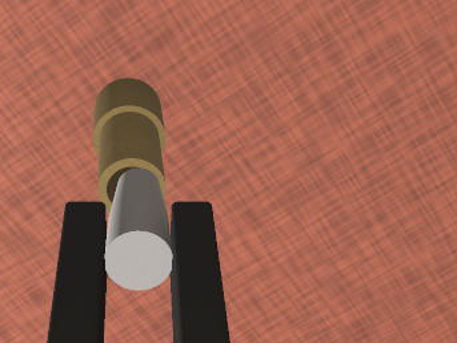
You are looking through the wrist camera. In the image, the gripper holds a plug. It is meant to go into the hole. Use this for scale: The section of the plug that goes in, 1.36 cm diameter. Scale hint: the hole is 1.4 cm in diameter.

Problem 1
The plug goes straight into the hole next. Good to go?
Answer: Not yet. Move the plug 1.8 mm left and 12.0 mm away from the camera. Then guide it straight in.
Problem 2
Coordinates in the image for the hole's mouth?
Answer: [131, 189]
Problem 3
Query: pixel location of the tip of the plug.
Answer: [138, 186]
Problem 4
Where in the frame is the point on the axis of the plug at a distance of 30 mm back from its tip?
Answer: [138, 249]
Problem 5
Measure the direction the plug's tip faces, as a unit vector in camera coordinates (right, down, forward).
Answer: [0.00, -0.40, 0.92]
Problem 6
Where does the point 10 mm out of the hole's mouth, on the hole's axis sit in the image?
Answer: [132, 206]
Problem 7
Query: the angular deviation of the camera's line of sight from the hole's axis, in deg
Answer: 26°
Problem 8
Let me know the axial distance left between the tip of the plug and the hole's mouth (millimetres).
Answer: 23.3 mm
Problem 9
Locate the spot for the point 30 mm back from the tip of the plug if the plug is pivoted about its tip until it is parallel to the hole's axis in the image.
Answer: [142, 248]
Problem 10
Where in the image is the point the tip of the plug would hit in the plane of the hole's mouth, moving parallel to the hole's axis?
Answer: [136, 149]
